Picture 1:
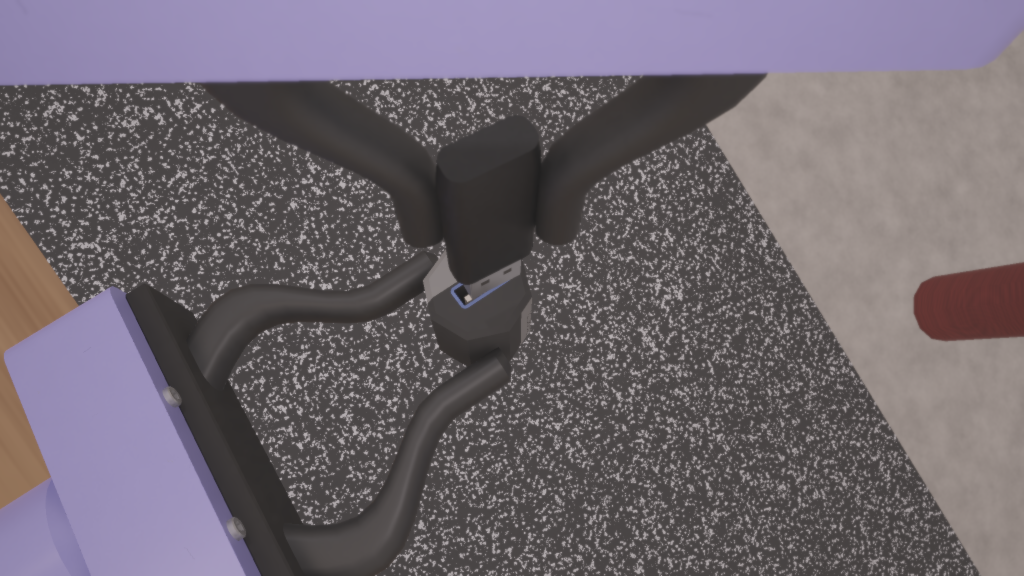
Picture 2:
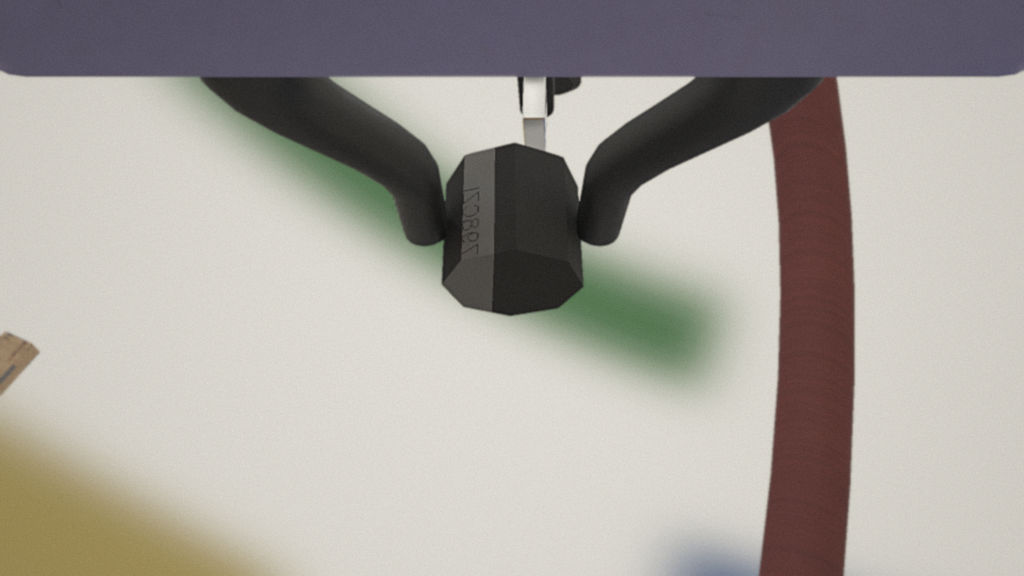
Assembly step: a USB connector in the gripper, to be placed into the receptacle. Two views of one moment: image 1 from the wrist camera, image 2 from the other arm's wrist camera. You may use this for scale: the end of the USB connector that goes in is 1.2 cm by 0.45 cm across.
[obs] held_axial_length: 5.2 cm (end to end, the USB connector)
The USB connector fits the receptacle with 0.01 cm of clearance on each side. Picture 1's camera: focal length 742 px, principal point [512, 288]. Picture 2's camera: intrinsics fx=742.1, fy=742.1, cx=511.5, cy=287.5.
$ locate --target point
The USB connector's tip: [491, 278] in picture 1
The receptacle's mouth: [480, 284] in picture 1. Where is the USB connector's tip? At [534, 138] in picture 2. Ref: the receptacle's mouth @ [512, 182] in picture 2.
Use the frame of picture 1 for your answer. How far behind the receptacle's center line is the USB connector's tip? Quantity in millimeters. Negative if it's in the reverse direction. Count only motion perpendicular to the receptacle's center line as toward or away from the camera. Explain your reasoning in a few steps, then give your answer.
Picture 1: tip at [491, 278], receptacle at [480, 284]
Picture 2: tip at [534, 138], receptacle at [512, 182]
Let g be the gap along the axis, d the offset away from picture 1's camera, and s the offset to the right in picture 1
s ≈ 2.5 mm
In picture 1 it looks 1.0 mm out along the axis: 0.4 g + 0.91 d - 0.02 s = 1.0
In picture 2 it looks 9.0 mm out along the axis: 0.81 g - 0.27 d - 0.52 s = 9.0
Solving: g = 11.4 mm, d = -3.9 mm
So: -3.9

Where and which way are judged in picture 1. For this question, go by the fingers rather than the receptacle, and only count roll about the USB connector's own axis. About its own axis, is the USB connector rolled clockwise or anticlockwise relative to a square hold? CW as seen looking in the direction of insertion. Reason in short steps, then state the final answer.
Across its tip, its midline runs from [466, 291] to [515, 266]
Square in the fingers, that would run from [463, 279] to [519, 277]
So it's rolled about 28° anticlockwise
So: anticlockwise

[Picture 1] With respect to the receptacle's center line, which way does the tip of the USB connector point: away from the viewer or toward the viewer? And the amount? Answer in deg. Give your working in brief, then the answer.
Tip at [491, 278]
50 mm back along its center line: [488, 154]
If it were straight, that would be at [481, 145]
The difference has a component of 9.6 px toward the viewer
At about 5.5 px/mm, that's 9.6 / 5.5 = 1.7 mm
Its tail end leans asin(1.7 / 50) = 2° that way, so its tip points away from the viewer
So: 2° away

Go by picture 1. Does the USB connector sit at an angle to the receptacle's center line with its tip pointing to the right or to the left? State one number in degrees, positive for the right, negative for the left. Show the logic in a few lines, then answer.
Tip at [491, 278]
50 mm back along its center line: [488, 154]
If it were straight, that would be at [481, 145]
The difference has a component of 5.7 px to the right
At about 6.52 px/mm, that's 5.7 / 6.52 = 0.9 mm
Its tail end leans asin(0.9 / 50) = 1° that way, so its tip points to the left
So: -1

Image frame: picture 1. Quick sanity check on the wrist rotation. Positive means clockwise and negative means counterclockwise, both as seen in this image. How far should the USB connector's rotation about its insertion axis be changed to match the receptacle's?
-6°

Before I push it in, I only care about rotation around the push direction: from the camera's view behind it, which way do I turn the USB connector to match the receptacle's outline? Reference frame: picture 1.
Counterclockwise
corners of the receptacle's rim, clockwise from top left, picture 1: [453, 290], [496, 262], [508, 277], [464, 306]
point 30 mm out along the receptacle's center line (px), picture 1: [474, 222]
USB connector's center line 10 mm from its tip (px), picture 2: [535, 100]
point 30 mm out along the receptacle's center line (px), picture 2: [511, 68]
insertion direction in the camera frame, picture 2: [0.00, 0.89, -0.46]
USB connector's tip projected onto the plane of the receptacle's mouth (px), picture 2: [535, 183]
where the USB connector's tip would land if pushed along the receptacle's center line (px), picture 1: [492, 298]

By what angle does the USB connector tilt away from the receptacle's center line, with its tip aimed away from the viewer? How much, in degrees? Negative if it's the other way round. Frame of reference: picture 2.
0

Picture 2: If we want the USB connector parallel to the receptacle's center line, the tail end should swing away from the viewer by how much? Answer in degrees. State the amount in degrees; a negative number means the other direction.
0
